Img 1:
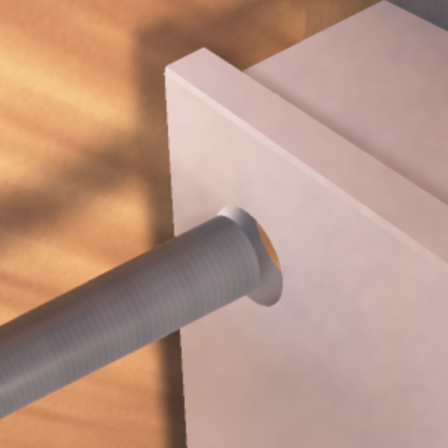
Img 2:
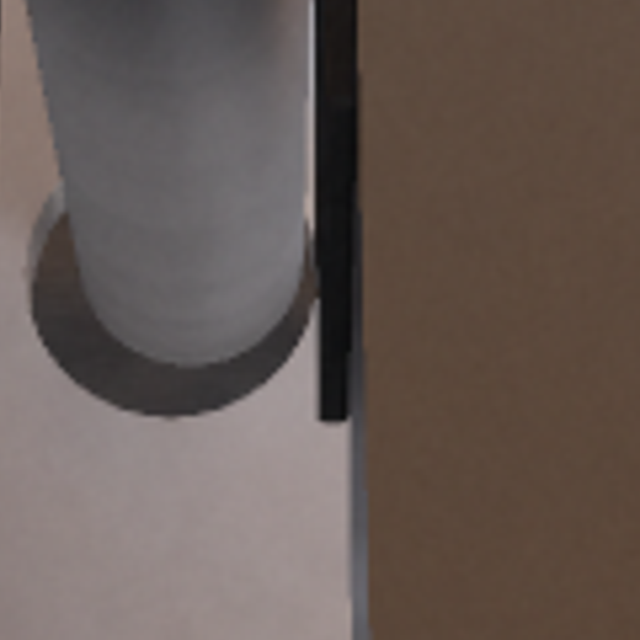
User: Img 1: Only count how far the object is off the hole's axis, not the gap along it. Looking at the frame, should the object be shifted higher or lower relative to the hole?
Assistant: Lower
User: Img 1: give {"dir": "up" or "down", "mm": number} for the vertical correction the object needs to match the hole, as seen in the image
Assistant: {"dir": "down", "mm": 1}
